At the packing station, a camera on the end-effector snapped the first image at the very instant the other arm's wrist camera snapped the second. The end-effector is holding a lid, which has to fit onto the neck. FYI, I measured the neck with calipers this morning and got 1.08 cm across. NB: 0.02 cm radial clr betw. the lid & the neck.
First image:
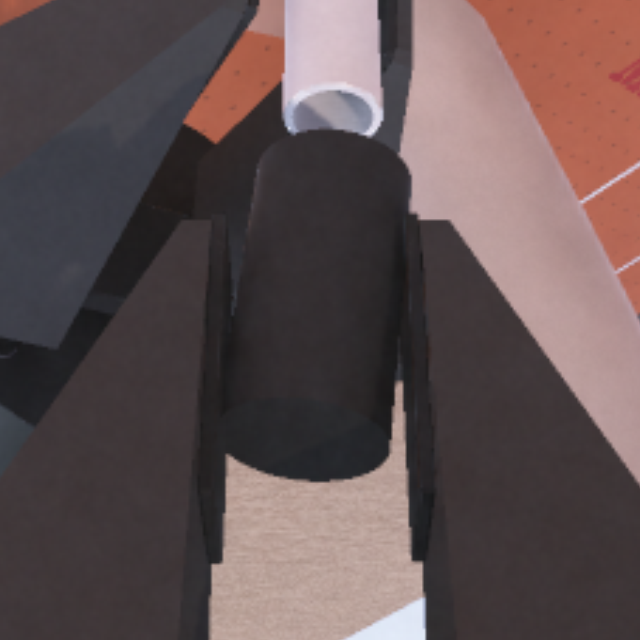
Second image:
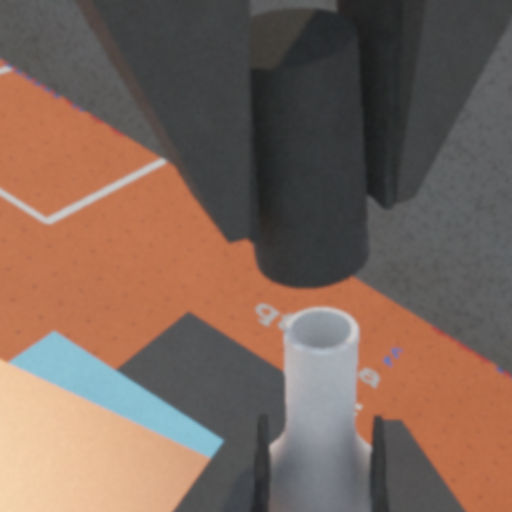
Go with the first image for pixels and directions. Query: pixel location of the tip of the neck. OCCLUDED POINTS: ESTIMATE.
(332, 117)
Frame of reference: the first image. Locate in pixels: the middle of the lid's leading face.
(334, 177)
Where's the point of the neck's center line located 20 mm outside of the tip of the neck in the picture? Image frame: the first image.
(335, 267)
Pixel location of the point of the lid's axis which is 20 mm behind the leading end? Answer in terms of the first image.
(314, 341)
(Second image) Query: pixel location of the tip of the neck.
(321, 328)
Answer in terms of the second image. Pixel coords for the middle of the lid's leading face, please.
(312, 254)
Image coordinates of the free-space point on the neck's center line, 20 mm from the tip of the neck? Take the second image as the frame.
(322, 207)
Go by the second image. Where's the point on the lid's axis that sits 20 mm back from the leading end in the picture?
(297, 122)
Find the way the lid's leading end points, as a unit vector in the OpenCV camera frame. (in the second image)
[0.09, 0.69, 0.72]
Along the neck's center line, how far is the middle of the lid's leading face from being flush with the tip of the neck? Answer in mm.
10.9 mm
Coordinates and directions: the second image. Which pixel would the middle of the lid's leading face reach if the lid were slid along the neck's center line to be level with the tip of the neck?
(312, 316)
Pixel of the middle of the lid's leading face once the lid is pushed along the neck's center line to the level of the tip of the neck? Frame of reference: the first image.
(333, 98)
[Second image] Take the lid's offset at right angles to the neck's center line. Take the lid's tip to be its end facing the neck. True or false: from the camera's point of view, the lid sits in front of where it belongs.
False
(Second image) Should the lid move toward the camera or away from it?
toward
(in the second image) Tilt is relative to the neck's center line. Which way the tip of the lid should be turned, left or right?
It should be turned to the left.
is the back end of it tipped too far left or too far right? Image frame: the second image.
left
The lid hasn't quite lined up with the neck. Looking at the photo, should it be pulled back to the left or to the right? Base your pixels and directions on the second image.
It should be pulled back to the right.
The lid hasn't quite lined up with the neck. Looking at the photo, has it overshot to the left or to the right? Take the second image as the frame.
It has overshot to the left.
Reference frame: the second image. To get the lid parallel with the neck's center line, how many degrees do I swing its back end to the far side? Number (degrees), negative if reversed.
+3
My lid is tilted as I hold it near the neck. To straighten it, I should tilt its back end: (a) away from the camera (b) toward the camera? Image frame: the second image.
a
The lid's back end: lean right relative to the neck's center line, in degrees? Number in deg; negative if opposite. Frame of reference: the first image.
-6
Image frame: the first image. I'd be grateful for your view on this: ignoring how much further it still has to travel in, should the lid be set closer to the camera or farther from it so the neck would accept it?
farther
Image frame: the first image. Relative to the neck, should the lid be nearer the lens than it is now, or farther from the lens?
Farther
